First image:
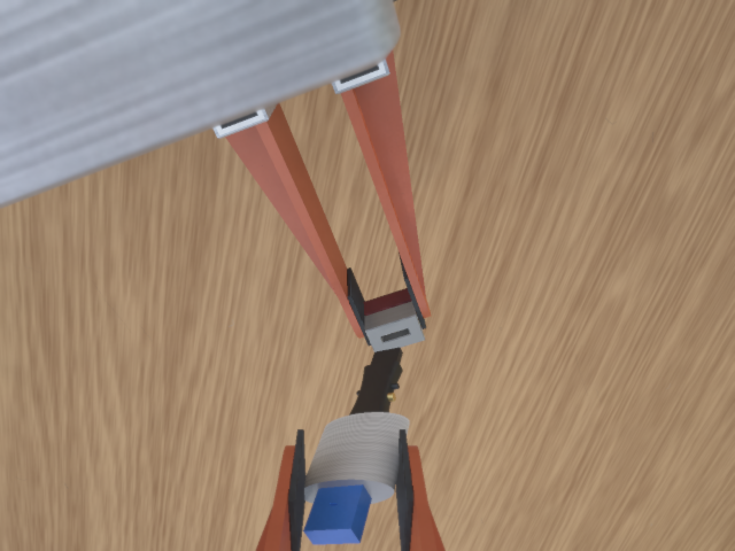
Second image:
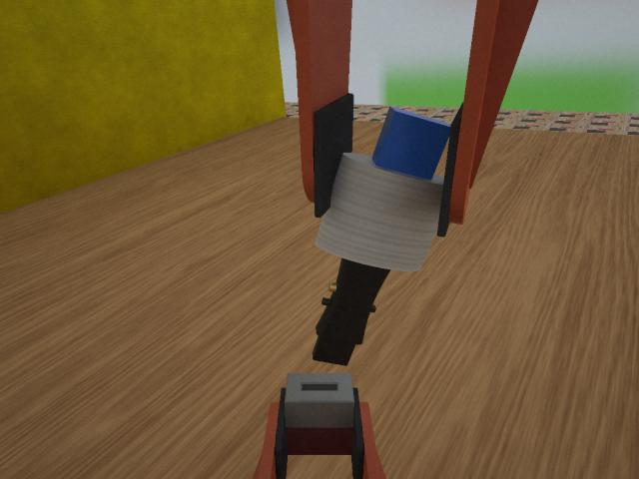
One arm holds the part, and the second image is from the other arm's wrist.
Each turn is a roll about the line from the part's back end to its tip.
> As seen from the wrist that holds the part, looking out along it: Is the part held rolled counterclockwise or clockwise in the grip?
Counterclockwise

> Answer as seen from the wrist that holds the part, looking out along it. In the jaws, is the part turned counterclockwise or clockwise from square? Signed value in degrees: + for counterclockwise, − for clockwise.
26
